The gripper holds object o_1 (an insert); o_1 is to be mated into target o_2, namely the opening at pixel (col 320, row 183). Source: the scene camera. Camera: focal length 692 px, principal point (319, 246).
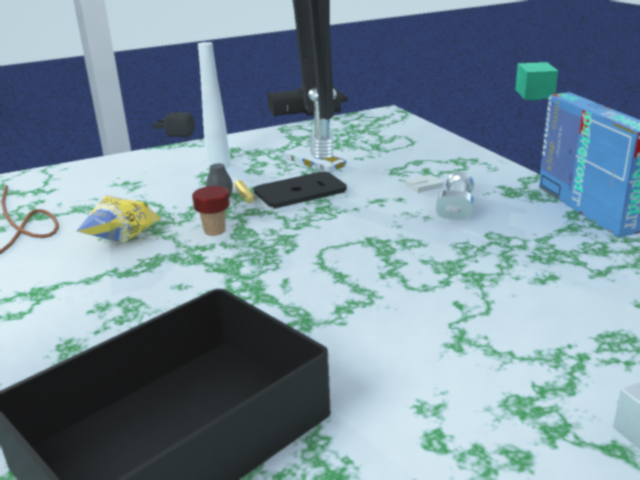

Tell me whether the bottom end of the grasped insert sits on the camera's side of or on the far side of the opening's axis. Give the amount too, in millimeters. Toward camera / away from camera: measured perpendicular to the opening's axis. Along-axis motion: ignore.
Unclear from this view: somewhere between 15.0 mm to the camera's side and 5.0 mm to the camera's side. I'd look again from closer, or from another side.
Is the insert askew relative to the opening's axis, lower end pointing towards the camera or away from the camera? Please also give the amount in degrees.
1 degree towards
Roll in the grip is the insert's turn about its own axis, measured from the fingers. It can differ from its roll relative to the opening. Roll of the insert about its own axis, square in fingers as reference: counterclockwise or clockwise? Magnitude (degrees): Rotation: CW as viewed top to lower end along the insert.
Unclear from this view: somewhere between 43 degrees clockwise and 6 degrees clockwise. I'd look again from closer, or from another side.
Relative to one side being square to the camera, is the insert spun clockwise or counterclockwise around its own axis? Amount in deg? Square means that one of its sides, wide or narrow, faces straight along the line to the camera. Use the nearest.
Hard to tell from this view: probably between 13 degrees clockwise and 24 degrees counterclockwise. I'd look again from closer, or from another side.
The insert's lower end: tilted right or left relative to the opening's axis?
left
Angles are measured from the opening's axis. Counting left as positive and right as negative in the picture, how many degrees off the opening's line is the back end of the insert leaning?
-3°
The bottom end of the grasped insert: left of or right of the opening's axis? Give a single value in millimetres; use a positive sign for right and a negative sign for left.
1.5
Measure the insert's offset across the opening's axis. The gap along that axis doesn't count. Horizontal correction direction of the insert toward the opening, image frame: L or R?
L
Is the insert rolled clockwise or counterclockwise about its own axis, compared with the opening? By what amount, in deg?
Can't tell exactly from this view: somewhere between 35 degrees clockwise and 1 degree counterclockwise. A closer look or another angle would help.
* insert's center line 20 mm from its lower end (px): (321, 135)
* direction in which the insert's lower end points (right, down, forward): [-0.01, 0.90, 0.44]
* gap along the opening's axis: 27.6 mm
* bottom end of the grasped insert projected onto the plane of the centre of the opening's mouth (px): (322, 188)
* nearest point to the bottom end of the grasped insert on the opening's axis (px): (319, 153)
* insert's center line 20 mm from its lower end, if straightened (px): (320, 135)
